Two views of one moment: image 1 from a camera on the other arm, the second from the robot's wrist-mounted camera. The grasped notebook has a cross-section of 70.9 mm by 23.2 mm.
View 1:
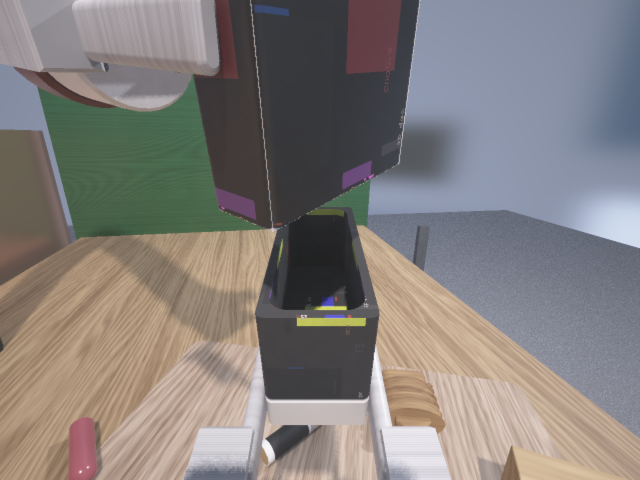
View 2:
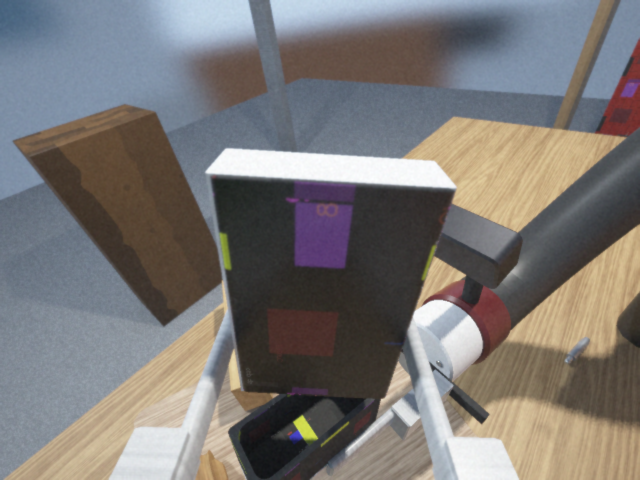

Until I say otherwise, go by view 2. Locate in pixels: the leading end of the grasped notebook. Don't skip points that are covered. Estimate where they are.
[315, 374]
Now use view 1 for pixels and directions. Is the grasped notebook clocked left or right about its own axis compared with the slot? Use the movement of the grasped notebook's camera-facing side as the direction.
left
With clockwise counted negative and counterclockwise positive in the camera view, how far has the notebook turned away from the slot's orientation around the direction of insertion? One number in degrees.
-38°
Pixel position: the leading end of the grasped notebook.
[323, 183]
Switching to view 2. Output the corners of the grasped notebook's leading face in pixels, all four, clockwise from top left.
[251, 353], [379, 360], [386, 398], [242, 391]
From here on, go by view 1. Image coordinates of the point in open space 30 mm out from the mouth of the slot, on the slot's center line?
[317, 169]
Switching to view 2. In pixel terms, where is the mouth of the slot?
[309, 409]
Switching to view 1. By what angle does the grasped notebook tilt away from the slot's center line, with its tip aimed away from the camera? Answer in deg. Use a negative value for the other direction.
3
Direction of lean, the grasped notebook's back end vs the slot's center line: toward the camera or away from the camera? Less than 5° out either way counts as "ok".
ok
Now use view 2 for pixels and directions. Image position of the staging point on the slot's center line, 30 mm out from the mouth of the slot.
[309, 379]
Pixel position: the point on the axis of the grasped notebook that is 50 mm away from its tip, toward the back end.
[320, 306]
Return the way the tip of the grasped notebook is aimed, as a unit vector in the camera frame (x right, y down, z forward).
[-0.05, 0.82, 0.57]
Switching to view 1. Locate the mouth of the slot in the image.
[317, 245]
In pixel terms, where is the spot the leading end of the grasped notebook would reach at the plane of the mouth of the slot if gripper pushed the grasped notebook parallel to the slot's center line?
[323, 251]
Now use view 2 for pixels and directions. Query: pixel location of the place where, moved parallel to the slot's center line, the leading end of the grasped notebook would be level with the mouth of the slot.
[314, 400]
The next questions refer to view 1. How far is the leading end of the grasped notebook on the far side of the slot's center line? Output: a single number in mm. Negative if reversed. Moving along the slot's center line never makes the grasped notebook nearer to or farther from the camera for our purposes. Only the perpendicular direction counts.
-4.9
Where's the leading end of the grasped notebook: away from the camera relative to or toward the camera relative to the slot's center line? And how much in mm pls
toward, 4.9 mm
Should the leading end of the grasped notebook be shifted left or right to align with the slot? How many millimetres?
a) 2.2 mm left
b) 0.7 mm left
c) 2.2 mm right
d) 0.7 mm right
a
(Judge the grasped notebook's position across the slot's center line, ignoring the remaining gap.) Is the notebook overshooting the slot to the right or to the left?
right
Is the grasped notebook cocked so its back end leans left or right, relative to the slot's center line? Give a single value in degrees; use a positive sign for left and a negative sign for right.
1
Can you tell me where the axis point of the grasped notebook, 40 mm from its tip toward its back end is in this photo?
[323, 40]
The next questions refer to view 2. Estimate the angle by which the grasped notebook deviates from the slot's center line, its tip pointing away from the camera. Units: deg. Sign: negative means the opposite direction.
-1
